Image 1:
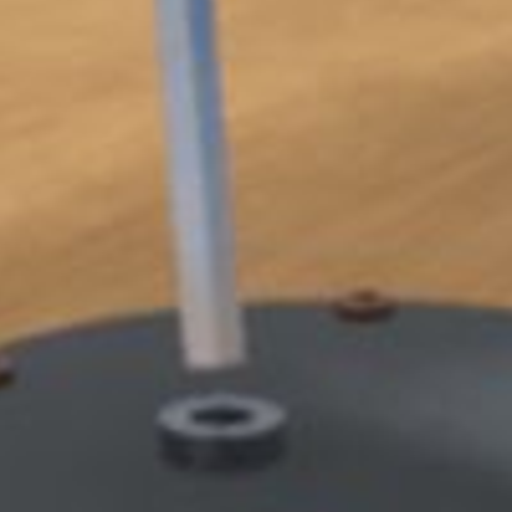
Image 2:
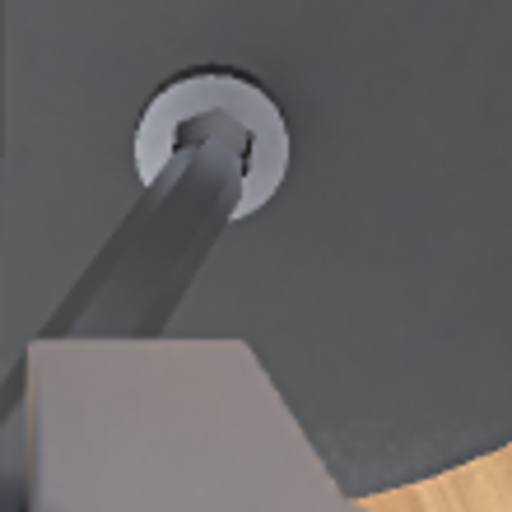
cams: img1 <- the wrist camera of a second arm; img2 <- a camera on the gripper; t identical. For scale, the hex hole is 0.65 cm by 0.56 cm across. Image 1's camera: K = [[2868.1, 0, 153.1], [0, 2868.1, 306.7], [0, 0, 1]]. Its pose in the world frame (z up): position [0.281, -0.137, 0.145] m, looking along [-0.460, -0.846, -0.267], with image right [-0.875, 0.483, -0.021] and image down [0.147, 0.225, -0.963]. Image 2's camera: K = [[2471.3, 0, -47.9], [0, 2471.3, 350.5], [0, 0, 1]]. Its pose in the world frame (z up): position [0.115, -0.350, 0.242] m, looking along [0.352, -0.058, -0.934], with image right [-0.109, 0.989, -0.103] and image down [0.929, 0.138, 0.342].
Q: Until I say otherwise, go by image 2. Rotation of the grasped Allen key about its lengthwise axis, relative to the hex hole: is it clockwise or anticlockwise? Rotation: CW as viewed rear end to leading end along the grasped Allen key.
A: anticlockwise
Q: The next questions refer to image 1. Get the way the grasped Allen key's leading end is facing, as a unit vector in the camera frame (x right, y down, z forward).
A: [0.09, 0.99, 0.13]
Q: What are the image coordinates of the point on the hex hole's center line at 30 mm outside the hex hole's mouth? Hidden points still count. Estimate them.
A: [216, 77]
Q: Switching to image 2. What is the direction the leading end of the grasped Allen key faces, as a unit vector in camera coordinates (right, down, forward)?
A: [0.26, -0.31, 0.92]
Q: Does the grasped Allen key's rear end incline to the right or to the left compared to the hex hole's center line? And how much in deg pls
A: 9 deg left
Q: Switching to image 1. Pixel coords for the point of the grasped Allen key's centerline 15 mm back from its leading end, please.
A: [199, 193]
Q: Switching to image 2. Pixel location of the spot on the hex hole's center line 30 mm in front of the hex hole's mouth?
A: [209, 281]
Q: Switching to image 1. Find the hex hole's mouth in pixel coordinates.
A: [221, 416]
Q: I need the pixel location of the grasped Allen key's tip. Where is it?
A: [214, 365]
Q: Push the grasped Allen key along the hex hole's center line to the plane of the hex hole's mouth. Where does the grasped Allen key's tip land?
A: [215, 416]
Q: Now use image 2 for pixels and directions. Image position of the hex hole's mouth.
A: [211, 149]
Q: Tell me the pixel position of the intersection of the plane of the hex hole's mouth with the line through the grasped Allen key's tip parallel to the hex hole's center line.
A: [208, 156]
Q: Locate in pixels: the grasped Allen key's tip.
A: [208, 174]
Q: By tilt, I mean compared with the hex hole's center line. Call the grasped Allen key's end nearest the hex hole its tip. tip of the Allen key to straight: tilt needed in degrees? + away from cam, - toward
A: -2°
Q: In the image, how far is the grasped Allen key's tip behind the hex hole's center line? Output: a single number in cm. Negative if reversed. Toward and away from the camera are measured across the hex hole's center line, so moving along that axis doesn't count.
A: +0.05
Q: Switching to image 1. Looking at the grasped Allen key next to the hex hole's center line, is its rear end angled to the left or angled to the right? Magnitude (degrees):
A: 4 deg left
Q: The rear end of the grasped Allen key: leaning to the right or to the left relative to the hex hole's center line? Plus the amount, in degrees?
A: 4 deg left
